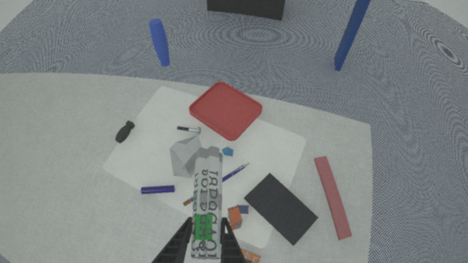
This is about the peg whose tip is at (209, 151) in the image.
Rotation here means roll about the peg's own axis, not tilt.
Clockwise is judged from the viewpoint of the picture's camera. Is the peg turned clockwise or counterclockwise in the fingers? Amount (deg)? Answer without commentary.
clockwise, 29.9°
